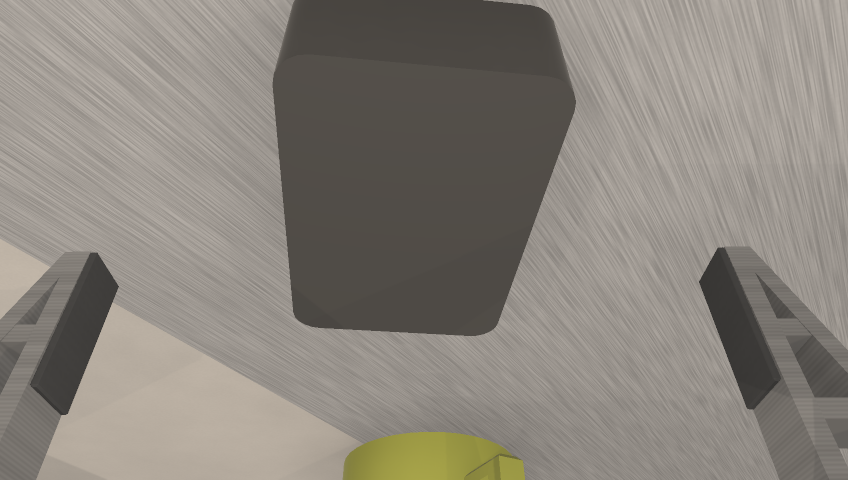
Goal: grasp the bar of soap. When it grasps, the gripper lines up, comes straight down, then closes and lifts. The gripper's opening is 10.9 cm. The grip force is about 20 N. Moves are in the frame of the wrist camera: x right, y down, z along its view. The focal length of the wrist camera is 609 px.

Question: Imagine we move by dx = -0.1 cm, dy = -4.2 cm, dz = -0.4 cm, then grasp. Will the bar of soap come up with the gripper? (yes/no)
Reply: no
